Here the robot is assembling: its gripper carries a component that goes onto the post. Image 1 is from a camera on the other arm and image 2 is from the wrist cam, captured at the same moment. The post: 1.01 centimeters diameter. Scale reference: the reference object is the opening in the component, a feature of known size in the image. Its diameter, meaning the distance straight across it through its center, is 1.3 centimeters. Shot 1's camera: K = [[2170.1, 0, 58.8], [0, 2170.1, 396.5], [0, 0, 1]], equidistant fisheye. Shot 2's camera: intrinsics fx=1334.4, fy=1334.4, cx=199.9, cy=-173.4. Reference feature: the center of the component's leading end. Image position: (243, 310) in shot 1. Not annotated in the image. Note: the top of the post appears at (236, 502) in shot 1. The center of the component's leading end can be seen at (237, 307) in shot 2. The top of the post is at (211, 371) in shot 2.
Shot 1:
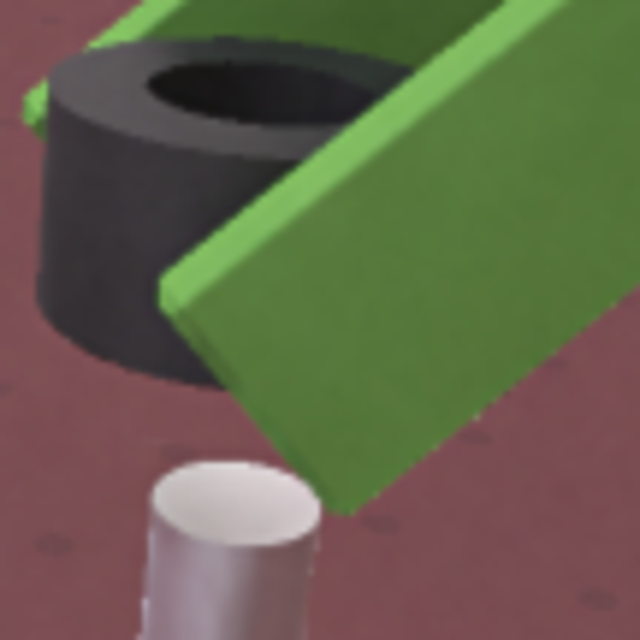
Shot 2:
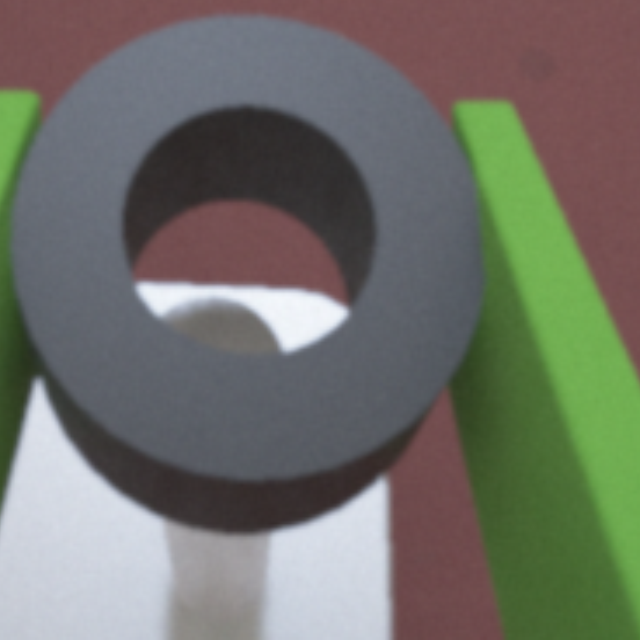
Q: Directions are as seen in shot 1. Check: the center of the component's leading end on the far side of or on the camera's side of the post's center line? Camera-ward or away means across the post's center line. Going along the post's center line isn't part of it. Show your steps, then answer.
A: Shot 1: leading end at (243, 310), post at (236, 502)
Shot 2: leading end at (237, 307), post at (211, 371)
Let g be the gap along the axis, d the offset away from shot 1's camera, and s the offset to the right in shot 1
s ≈ -0.8 mm
In shot 1 it looks 11.0 mm out along the axis: 0.87 g + 0.49 d = 11.0
In shot 2 it looks 1.7 mm across the axis (right is positive): 0.9 d - 0.44 s = 1.7
Solving: g = 11.8 mm, d = 1.5 mm
Answer: Far side
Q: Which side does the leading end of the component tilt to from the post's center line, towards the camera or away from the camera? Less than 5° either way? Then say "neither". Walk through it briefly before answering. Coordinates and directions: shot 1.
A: Leading end at (243, 310)
10 mm back along its center line: (257, 145)
If it were straight, that would be at (258, 148)
The difference has a component of 2.8 px away from the camera
At about 6.08 px/mm, that's 2.8 / 6.08 = 0.5 mm
Its back end leans asin(0.5 / 10) = 3° that way, so its leading end points towards the camera
Answer: neither
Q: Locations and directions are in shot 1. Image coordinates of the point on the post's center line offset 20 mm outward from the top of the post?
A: (268, 189)
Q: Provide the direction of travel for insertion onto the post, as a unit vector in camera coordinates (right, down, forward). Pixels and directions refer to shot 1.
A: [-0.05, 0.89, 0.45]
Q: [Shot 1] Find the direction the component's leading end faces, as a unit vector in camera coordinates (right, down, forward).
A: [-0.05, 0.91, 0.41]
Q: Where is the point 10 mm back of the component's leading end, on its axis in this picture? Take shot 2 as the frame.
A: (246, 244)
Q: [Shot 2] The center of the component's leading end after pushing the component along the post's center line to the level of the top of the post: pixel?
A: (236, 370)
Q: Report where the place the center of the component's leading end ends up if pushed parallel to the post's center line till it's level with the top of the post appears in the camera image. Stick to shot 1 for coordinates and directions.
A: (225, 488)
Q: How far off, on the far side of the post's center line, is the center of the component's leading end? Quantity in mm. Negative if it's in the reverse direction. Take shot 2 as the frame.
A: +0.1
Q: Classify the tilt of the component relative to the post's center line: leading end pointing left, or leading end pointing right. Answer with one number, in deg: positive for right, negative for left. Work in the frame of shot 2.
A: -3
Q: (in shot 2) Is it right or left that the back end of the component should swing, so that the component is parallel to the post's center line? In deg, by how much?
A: Left, 3°
